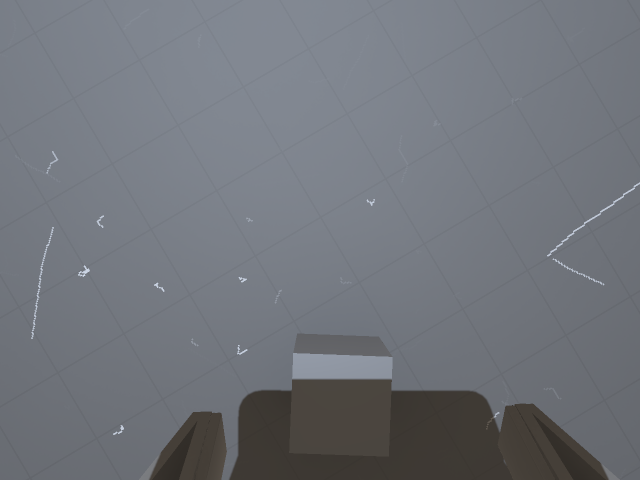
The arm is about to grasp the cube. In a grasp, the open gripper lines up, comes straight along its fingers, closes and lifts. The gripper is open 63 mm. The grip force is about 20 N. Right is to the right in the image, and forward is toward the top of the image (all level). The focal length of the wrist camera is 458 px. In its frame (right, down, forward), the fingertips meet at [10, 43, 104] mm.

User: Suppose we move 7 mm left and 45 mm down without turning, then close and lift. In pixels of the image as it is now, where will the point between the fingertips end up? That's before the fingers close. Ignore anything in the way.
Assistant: [327, 372]

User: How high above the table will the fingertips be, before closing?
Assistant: 18 mm

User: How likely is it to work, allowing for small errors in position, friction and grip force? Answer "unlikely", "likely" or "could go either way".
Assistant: likely
